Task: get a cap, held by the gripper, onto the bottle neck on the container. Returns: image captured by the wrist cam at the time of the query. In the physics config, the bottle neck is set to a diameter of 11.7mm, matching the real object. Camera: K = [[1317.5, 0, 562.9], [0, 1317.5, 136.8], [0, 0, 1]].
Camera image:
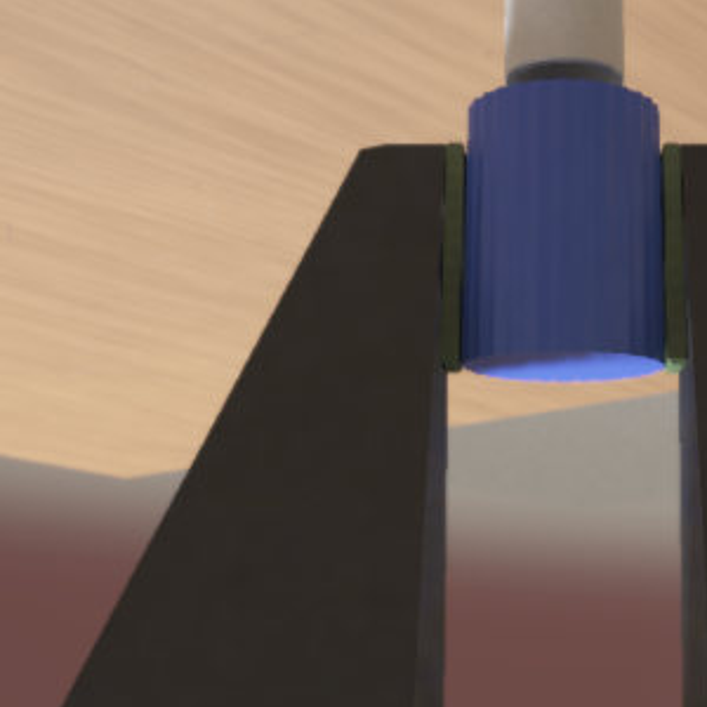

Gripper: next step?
It's lined up and straight, so slide it straight on.
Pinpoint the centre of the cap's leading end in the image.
[563, 112]
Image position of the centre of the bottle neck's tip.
[564, 82]
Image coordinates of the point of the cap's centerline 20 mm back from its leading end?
[563, 319]
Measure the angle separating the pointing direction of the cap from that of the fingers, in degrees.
2°
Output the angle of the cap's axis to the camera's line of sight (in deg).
70°
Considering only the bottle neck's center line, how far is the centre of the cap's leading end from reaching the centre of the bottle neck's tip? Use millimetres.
3.1 mm
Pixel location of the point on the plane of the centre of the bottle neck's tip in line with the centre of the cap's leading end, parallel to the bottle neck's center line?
[563, 83]
